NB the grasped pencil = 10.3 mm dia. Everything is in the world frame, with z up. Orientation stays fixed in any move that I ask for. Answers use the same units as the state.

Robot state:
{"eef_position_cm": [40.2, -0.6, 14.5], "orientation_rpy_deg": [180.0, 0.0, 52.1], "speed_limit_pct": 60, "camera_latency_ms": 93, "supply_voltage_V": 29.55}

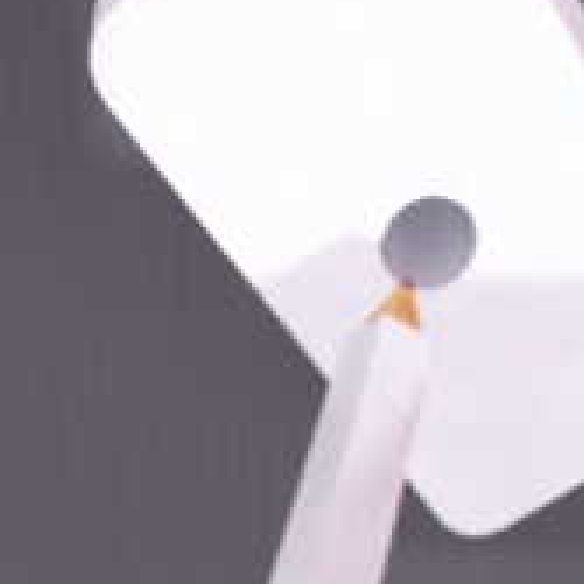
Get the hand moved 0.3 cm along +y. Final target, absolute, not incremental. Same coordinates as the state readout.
[40.2, -0.3, 14.5]

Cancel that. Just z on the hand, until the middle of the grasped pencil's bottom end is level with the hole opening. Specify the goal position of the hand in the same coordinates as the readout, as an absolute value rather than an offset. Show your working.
Now at [40.2, -0.6, 14.5]
Move by [0.0, 0.0, -1.2]
x: 40.2 + 0.0 = 40.2
y: -0.6 + 0.0 = -0.6
z: 14.5 - 1.2 = 13.3
So: [40.2, -0.6, 13.3]
